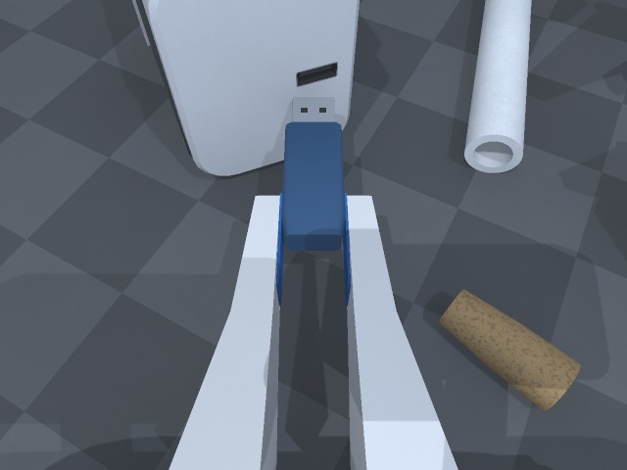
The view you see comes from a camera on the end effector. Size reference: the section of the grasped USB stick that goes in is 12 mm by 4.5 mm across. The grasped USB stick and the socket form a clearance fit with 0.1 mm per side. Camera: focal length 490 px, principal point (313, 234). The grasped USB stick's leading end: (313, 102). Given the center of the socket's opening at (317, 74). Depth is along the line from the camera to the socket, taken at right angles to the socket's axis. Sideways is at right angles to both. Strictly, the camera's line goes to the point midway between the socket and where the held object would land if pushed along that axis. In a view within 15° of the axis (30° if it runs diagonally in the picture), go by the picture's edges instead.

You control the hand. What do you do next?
Swing the grasped USB stick's rear end 20° right and 10° to the far side, pivoting on its tip. Shift the grasped USB stick 4.9 mm right and 4.9 mm to the near side. Then guide it straight in.
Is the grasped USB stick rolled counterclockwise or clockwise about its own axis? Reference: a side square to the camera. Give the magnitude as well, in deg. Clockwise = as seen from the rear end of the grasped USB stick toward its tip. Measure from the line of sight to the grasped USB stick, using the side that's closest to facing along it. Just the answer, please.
0°
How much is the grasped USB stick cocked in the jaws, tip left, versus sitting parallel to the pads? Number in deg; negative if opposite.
0
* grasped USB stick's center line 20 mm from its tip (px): (313, 153)
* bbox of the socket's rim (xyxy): [296, 62, 337, 86]
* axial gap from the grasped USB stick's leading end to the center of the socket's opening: 3.6 mm
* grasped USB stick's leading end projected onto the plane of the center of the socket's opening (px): (308, 94)
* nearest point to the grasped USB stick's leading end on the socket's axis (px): (321, 82)
